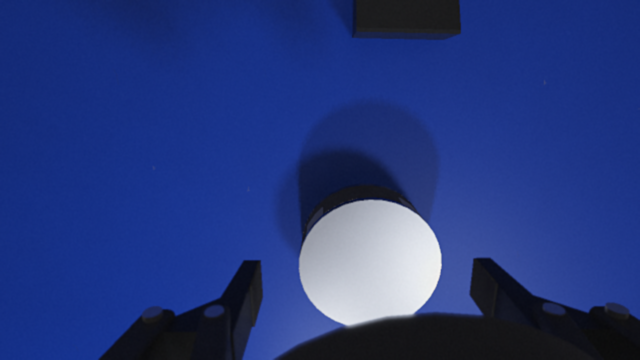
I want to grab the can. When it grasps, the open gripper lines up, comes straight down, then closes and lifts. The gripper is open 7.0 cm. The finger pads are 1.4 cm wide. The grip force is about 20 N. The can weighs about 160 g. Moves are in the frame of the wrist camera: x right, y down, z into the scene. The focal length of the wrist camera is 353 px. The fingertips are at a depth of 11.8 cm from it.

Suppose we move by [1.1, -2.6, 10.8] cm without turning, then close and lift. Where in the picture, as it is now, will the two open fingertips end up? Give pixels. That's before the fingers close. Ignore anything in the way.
[306, 191] and [415, 189]

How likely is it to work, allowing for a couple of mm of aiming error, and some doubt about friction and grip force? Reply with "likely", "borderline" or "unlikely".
unlikely
